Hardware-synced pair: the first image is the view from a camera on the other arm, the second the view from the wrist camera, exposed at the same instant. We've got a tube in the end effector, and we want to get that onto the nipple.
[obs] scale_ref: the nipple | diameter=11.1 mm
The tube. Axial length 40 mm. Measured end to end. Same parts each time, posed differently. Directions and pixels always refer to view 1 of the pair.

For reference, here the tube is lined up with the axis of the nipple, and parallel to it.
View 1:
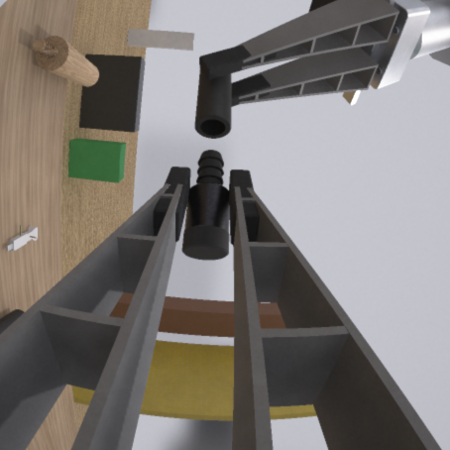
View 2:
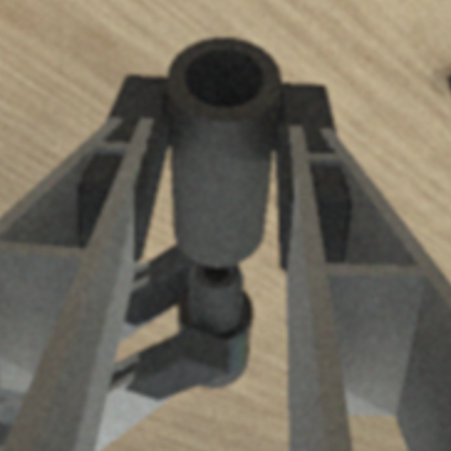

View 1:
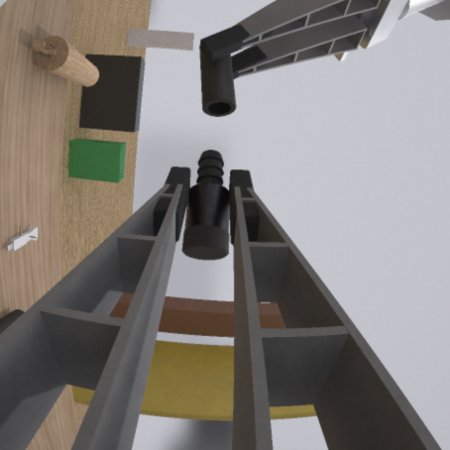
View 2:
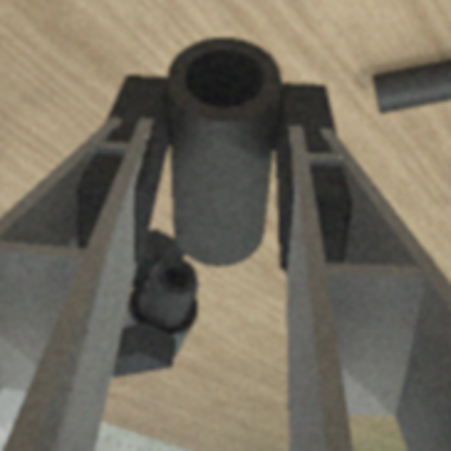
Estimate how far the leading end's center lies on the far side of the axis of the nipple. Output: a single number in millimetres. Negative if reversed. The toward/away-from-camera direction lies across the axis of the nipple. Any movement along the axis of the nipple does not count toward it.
2.7
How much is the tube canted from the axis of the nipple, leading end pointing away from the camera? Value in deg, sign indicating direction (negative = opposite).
11
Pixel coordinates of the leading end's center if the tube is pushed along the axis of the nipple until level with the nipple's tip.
[217, 159]
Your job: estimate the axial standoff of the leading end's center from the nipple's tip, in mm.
29.9

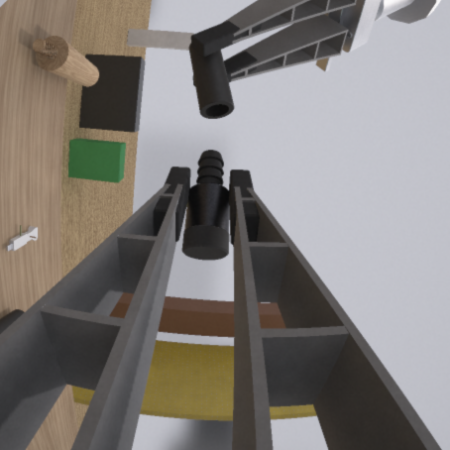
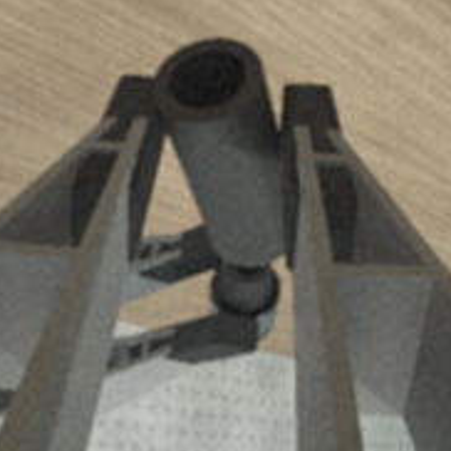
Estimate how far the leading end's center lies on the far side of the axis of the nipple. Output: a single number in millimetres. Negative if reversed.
0.6
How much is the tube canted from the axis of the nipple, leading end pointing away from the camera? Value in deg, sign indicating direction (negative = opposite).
13
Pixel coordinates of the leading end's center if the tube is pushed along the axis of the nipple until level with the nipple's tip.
[215, 156]
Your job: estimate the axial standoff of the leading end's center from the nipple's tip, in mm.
26.6

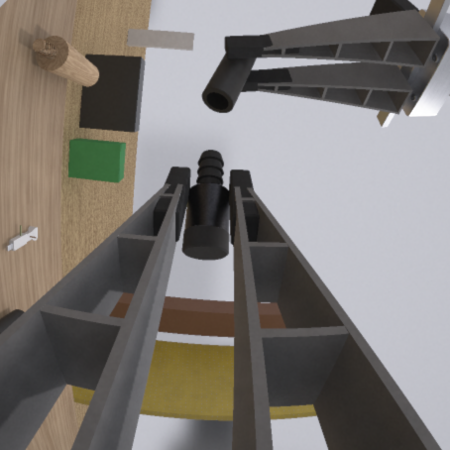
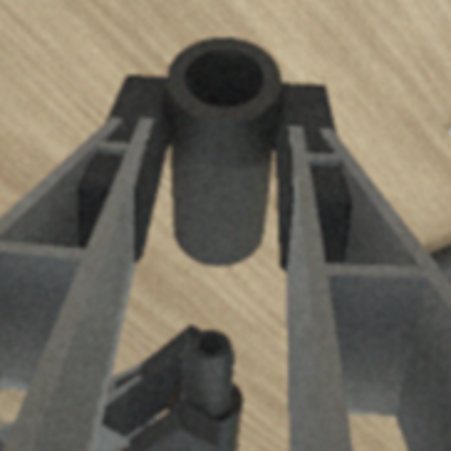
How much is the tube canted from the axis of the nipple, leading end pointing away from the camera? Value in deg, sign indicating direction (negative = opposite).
1
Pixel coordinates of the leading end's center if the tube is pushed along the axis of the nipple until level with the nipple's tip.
[215, 155]
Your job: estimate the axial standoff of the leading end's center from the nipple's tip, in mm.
32.2

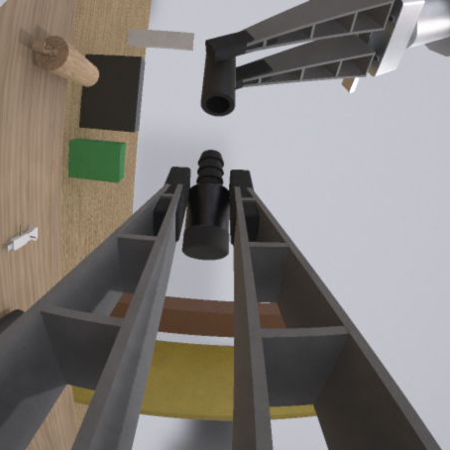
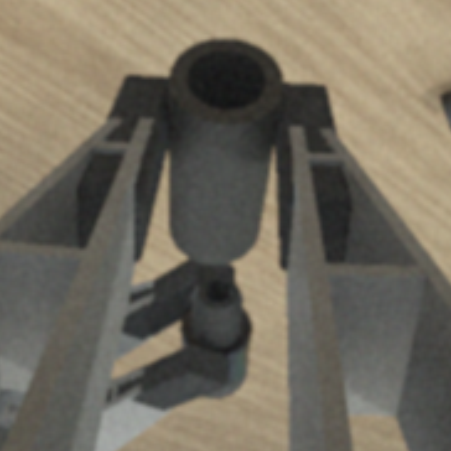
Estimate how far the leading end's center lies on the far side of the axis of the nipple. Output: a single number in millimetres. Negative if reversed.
-1.2
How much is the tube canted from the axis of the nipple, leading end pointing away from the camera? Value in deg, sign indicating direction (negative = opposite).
-2
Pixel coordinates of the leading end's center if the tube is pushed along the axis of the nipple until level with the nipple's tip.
[215, 154]
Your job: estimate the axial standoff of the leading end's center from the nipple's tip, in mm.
28.6

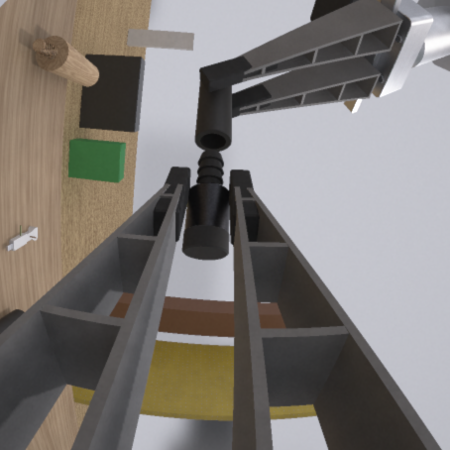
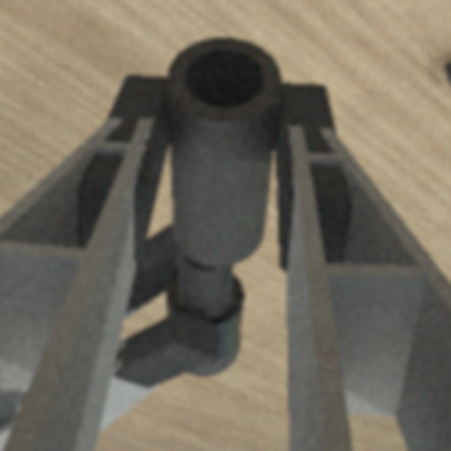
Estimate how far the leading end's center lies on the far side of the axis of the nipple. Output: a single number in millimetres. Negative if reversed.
2.3
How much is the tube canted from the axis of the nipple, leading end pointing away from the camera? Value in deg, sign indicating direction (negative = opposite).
0
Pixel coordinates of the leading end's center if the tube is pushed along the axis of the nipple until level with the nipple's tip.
[212, 158]
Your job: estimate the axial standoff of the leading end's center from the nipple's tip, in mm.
9.3
